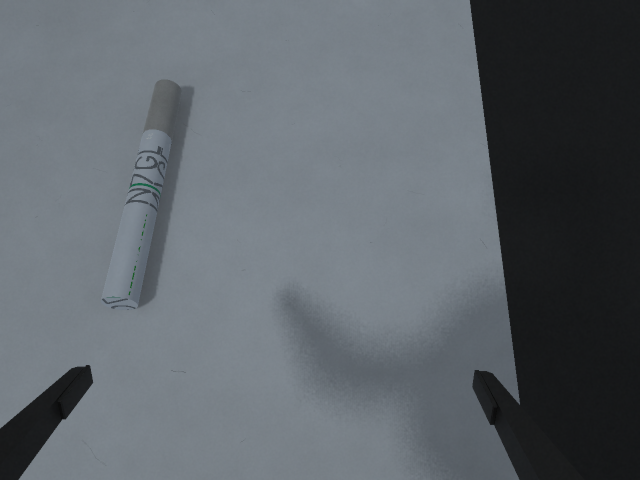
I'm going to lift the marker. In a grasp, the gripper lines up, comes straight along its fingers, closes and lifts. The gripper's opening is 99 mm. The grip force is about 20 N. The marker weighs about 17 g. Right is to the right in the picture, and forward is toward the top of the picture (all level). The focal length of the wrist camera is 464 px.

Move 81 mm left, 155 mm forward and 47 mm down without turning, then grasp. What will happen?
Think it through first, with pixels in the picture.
Open fingertips: [47, 93] and [239, 95]
Their height above the table: 38 mm
Way in: clear.
Between the pads: nothing. They close 27 mm to the side of it.
Answer: The fingers miss it, and close on air.

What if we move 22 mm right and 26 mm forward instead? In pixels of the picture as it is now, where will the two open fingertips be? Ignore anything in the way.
[192, 284] and [536, 288]

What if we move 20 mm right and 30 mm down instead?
[196, 398] and [510, 402]
